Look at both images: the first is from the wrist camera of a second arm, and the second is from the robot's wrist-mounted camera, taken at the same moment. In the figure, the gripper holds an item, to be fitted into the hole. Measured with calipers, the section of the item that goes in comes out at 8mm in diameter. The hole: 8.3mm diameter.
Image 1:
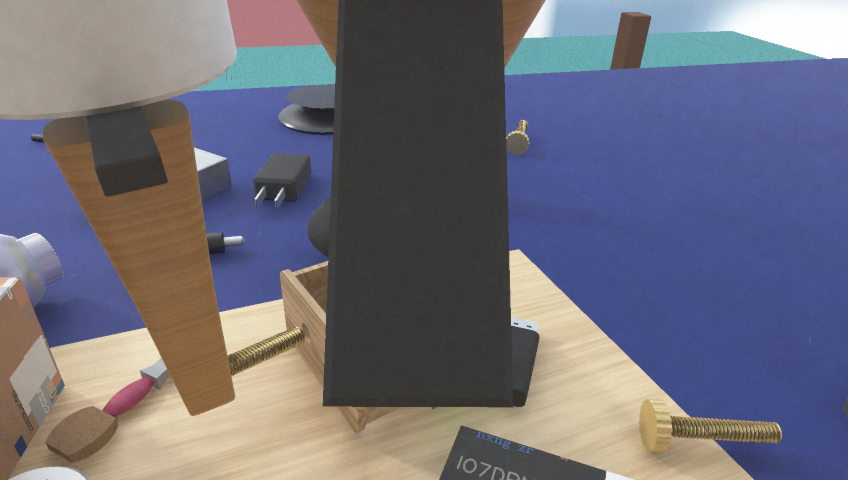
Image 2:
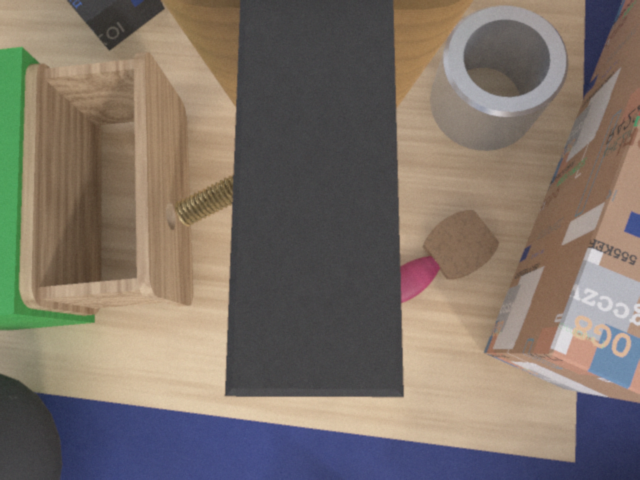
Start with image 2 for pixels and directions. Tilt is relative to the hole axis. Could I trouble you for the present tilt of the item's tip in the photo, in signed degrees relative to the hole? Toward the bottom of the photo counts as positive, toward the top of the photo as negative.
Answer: +19.8°
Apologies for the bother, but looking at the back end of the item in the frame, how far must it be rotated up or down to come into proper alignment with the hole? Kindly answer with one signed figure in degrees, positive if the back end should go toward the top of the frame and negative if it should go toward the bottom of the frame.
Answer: -19.8°
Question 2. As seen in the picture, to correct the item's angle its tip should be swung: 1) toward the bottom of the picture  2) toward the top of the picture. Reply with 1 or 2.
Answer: 2
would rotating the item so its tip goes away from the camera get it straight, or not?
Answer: no
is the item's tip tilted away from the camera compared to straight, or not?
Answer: yes
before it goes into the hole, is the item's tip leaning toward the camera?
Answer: no
